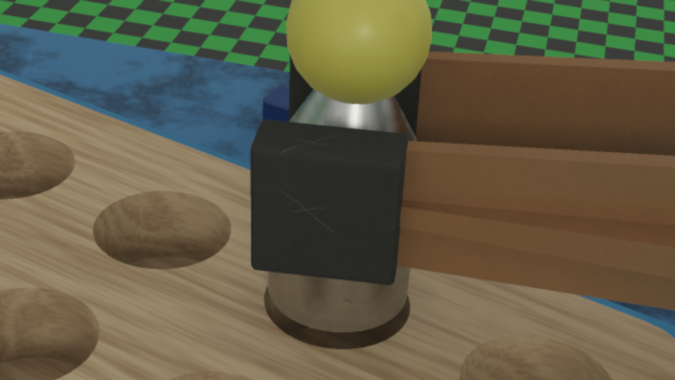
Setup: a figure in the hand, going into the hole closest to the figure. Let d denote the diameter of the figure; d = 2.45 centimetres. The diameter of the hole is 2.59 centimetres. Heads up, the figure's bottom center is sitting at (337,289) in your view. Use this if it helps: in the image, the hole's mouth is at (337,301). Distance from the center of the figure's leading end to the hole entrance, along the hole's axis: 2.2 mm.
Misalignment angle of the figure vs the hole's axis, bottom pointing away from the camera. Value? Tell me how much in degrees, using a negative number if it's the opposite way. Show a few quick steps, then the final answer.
If it were straight, the figure would be seen about 52° from end-on
It's seen about 52° from end-on
Its tail end leans 52 - 52 = 0°
So: 0
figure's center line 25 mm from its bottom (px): (347,168)
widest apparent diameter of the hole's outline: 146 px
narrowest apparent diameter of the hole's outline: 90 px
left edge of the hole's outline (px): (264,295)
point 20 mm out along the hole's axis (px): (345,207)
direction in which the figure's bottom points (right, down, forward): [-0.07, 0.80, 0.59]
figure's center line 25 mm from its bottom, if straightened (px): (347,168)
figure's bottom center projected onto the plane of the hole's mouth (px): (336,299)
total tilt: 0°
